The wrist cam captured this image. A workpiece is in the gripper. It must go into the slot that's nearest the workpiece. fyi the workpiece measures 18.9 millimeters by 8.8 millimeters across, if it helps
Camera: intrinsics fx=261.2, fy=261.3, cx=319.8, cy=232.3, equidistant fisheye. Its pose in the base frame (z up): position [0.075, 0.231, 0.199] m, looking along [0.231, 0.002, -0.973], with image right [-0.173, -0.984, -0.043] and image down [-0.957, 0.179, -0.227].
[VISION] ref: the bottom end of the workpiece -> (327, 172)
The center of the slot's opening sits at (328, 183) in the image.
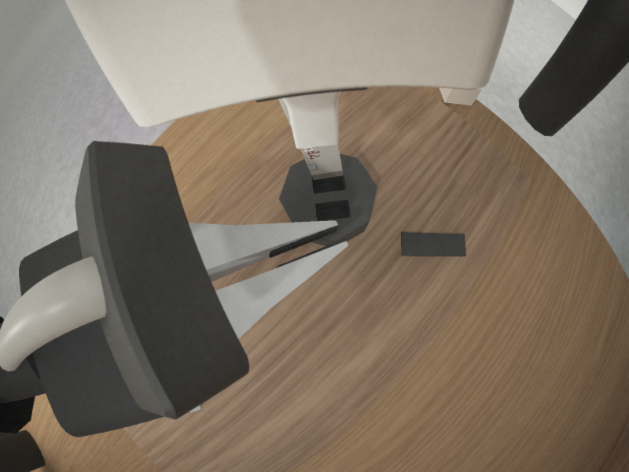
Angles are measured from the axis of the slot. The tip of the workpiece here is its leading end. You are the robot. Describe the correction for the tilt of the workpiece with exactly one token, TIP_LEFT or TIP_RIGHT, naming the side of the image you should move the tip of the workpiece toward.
TIP_LEFT

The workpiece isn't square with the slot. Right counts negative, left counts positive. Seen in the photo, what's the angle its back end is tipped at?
7°

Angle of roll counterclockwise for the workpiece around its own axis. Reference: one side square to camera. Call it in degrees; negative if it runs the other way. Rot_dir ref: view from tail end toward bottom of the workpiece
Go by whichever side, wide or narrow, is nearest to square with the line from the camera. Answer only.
-8

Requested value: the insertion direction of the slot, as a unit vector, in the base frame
[0.00, 0.00, -1.00]

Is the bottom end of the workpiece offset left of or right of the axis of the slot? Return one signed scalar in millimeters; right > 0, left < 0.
-0.4

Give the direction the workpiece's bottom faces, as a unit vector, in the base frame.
[-0.05, -0.11, -0.99]

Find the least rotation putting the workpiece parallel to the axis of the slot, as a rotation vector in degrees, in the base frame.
[6, -3, 0]

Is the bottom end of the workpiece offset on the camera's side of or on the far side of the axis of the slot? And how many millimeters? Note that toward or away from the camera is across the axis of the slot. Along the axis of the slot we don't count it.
Camera's side, 1.1 mm

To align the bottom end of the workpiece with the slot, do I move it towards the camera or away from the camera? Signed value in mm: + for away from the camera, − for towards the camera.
1.1

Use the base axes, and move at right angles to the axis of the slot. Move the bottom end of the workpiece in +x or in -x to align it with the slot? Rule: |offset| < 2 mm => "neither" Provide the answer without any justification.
neither
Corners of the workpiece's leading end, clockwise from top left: (314, 169), (340, 165), (341, 175), (315, 179)
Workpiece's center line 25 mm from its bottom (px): (321, 151)
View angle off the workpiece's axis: 29°
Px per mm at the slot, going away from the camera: 1.3
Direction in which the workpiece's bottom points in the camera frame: [0.16, 0.26, 0.95]
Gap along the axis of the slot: 19.7 mm
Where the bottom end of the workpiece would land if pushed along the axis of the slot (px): (328, 184)
